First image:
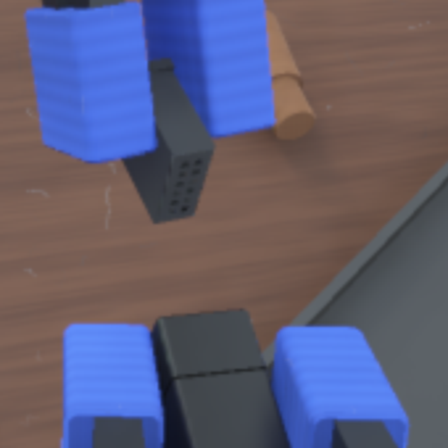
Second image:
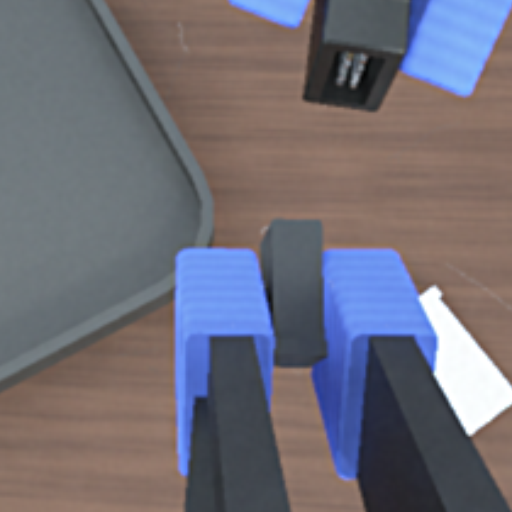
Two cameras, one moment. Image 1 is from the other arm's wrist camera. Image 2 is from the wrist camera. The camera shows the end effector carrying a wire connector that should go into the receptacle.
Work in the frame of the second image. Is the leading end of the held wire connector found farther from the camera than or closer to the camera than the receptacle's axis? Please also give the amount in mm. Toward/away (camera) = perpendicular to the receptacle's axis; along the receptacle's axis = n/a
Closer, 1 mm
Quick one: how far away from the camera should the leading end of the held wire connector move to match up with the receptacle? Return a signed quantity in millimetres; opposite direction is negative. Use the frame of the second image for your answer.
1
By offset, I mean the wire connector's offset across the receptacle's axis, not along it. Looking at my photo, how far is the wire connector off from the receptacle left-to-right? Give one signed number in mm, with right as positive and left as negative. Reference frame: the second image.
-6 mm
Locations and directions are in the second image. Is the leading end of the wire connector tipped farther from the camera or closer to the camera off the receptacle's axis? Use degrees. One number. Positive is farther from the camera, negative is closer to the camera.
-6
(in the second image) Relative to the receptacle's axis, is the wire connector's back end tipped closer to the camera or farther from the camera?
Farther
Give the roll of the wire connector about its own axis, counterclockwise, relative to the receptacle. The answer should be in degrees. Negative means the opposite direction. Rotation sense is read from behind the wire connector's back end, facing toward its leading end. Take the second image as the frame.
-1
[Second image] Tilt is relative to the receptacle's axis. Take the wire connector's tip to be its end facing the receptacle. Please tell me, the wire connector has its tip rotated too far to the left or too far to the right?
Too far to the left.
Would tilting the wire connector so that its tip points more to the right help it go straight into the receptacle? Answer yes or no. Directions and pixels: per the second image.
yes
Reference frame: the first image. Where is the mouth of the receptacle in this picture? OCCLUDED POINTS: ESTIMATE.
(183, 350)
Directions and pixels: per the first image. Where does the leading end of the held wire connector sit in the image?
(184, 187)
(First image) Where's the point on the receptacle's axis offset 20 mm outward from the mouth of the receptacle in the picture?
(148, 221)
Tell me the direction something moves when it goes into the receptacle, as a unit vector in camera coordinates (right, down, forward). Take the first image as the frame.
[0.18, 0.81, -0.55]
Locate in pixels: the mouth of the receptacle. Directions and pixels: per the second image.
(351, 79)
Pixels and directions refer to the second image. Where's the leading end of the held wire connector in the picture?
(289, 231)
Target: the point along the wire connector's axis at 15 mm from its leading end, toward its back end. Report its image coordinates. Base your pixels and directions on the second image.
(291, 341)
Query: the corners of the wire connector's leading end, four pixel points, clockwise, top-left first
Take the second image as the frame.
(272, 217), (322, 219), (305, 243), (260, 241)
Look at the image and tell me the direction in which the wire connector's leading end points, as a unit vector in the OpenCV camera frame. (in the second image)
[0.04, -0.95, 0.31]
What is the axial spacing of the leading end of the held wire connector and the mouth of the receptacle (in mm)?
25 mm
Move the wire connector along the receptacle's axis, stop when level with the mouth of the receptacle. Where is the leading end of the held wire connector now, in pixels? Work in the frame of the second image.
(308, 71)
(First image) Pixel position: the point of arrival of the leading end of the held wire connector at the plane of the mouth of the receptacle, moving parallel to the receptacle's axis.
(231, 344)
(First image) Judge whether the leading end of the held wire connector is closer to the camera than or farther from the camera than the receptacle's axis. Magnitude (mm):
Farther, 2 mm
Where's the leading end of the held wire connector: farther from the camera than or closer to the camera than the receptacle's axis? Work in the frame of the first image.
Farther
